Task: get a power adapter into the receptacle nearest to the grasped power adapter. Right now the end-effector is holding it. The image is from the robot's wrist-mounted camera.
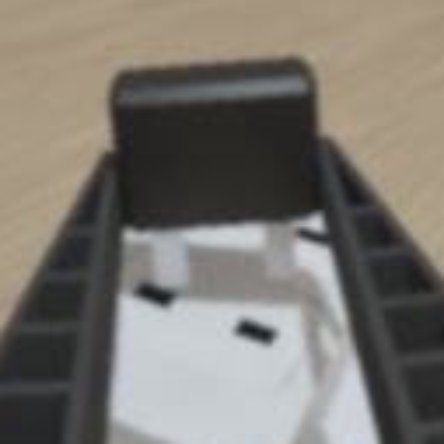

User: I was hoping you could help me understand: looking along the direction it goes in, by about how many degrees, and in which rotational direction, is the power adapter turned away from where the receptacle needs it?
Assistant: 24° counterclockwise
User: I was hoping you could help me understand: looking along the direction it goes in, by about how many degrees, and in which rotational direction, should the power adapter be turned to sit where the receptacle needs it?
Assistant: 24° clockwise
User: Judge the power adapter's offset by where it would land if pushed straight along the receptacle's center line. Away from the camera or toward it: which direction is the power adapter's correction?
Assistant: Toward the camera.
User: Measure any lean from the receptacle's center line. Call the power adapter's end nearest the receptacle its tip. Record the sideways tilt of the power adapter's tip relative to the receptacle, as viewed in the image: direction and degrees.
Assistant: Right, 12°
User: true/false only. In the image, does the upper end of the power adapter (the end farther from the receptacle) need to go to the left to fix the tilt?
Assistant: false
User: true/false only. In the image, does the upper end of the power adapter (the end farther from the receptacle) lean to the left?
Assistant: true
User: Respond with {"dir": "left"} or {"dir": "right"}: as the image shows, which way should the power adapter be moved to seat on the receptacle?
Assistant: {"dir": "left"}
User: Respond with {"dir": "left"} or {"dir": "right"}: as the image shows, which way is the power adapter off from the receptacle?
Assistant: {"dir": "right"}
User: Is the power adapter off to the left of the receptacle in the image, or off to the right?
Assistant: It's off to the right.
